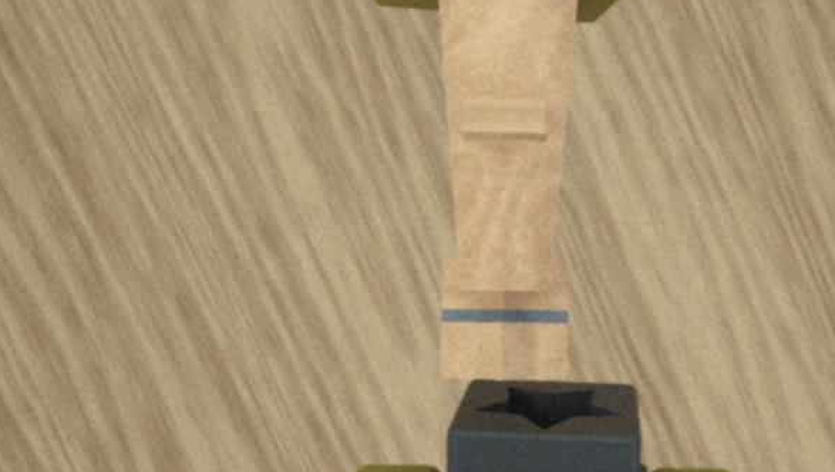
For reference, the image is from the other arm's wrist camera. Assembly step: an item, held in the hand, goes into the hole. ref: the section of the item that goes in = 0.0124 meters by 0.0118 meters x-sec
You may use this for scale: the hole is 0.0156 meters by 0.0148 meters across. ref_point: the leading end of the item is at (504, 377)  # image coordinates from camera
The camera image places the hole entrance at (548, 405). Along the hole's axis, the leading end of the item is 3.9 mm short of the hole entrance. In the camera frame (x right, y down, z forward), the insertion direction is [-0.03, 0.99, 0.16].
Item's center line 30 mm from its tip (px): (508, 82)
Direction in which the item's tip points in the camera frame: [-0.01, 1.00, -0.07]
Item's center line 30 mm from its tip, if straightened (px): (510, 74)

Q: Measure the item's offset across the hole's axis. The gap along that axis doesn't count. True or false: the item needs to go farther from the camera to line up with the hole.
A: True

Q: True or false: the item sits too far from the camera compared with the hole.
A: False

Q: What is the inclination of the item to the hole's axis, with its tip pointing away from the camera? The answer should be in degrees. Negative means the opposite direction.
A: -13

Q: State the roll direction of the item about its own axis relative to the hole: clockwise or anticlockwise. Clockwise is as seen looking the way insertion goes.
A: Anticlockwise

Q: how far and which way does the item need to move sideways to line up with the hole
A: 4.6 mm right

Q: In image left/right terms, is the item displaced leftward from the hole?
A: Yes
